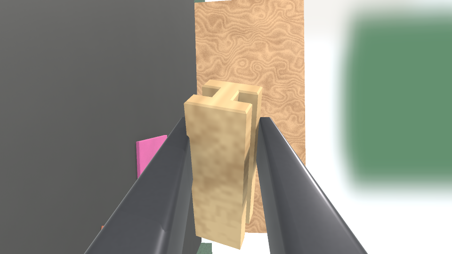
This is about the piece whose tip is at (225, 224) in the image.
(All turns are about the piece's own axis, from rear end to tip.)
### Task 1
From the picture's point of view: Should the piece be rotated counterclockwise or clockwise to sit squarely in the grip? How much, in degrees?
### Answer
Counterclockwise, 20 deg
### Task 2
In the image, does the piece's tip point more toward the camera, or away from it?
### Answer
Away
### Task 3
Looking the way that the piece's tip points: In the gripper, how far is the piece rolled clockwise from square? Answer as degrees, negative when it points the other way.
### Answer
20
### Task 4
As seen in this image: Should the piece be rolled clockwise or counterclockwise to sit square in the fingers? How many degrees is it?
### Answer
Counterclockwise, 20 deg
